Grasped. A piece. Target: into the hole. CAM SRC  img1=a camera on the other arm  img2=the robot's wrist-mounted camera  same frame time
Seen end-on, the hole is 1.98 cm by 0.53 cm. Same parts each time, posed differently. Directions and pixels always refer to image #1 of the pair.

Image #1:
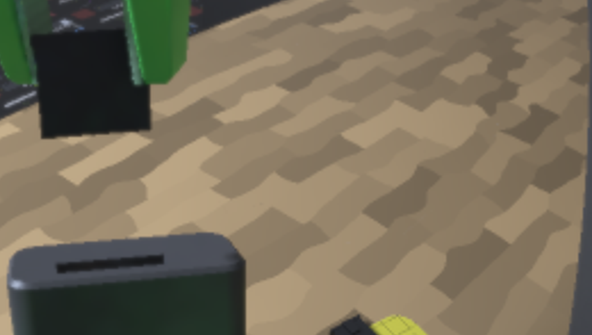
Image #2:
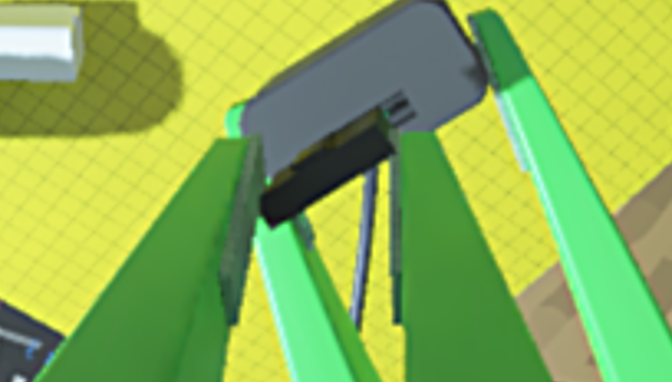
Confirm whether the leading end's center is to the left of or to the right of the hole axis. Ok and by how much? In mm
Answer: Left, 1.5 mm
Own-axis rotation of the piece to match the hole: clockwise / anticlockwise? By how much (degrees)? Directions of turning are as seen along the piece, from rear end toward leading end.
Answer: Clockwise, 1.4 deg
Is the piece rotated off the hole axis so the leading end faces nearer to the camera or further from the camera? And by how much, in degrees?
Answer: Nearer, 1.7 deg
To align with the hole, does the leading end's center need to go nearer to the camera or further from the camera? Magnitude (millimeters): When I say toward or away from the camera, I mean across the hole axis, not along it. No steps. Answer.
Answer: Nearer, 2.9 mm

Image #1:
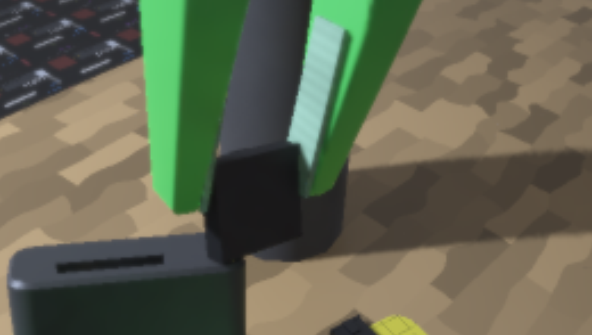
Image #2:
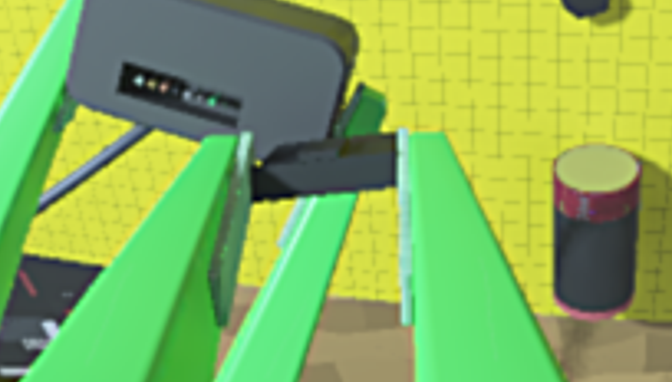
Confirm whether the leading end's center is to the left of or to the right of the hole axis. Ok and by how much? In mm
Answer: Right, 26.2 mm
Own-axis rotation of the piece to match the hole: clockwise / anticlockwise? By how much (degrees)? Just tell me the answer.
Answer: Clockwise, 23.7 deg
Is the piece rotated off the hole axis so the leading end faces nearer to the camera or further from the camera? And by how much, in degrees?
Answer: Further, 0.6 deg
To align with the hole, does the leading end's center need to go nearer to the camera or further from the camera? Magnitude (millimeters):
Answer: Nearer, 3.5 mm

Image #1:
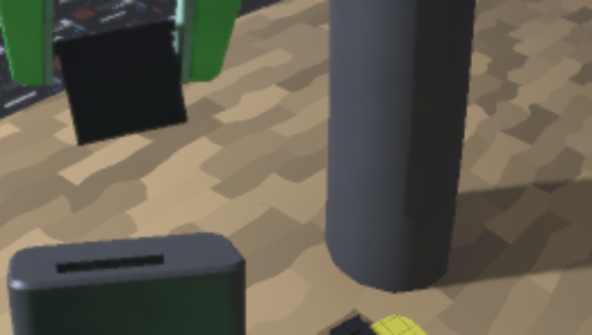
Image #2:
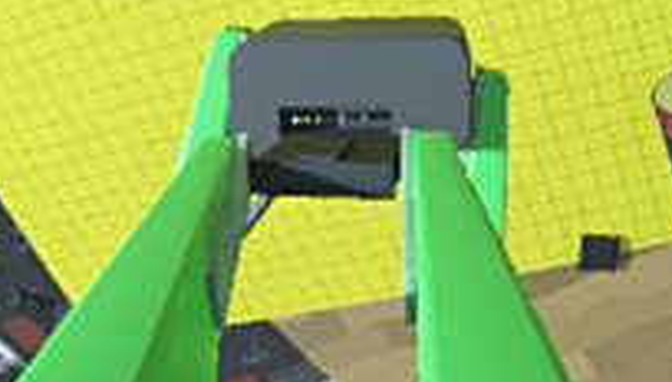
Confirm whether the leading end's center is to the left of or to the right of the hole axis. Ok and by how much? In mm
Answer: Right, 4.7 mm
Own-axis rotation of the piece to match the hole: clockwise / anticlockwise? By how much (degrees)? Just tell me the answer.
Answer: 0.0 deg
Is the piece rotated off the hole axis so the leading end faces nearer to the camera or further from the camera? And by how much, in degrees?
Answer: Further, 1.1 deg
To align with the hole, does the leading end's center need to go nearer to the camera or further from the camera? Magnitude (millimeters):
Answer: Nearer, 1.0 mm

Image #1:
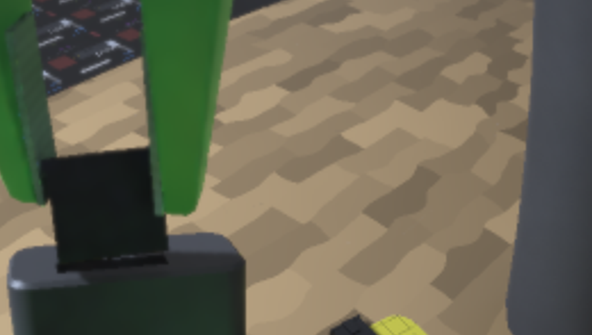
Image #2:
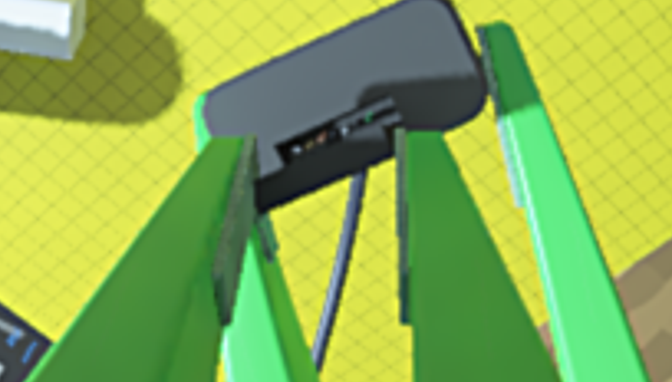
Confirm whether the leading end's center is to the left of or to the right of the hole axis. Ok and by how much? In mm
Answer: Right, 0.4 mm
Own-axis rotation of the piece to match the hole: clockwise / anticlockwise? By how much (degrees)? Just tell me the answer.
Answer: 0.0 deg
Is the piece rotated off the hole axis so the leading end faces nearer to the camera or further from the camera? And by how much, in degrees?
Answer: Nearer, 7.2 deg
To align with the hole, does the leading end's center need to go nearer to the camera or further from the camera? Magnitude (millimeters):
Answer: Further, 3.7 mm

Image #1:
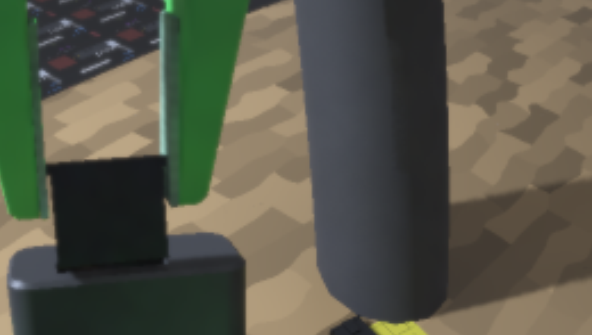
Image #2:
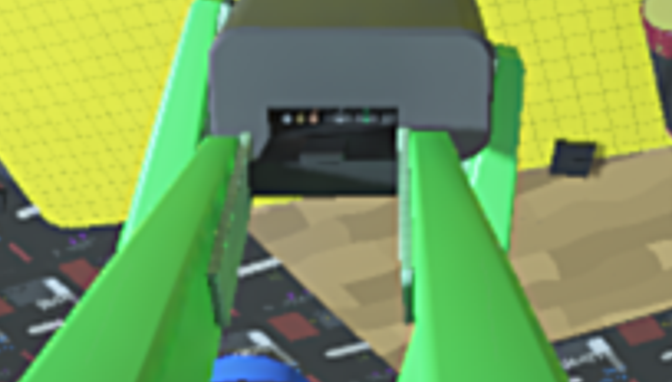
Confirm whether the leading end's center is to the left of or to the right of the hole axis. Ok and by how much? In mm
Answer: Right, 0.3 mm
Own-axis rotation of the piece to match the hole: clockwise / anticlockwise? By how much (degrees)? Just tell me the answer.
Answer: Clockwise, 2.2 deg
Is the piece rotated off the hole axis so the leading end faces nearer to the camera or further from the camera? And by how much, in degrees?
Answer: Nearer, 9.6 deg
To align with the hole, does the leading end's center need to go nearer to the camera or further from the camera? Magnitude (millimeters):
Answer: Further, 3.6 mm

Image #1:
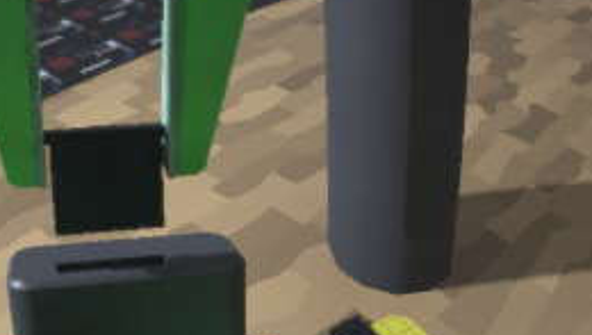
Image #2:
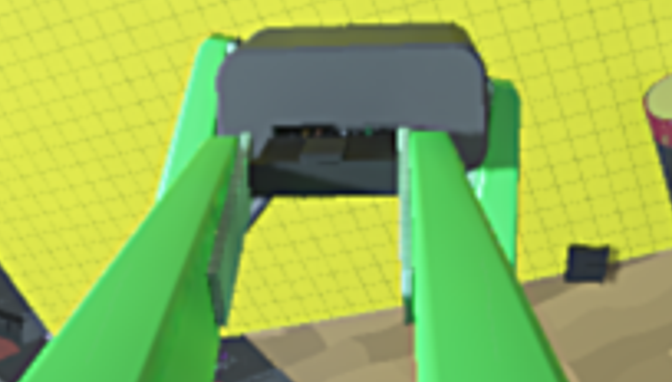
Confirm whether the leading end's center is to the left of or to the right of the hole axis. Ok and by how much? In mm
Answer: 0.0 mm
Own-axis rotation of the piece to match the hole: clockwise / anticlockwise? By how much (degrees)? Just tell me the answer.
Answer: 0.0 deg
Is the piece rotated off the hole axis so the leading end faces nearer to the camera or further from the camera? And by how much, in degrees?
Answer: 0.0 deg
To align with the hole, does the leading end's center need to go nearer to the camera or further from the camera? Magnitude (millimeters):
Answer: 0.0 mm
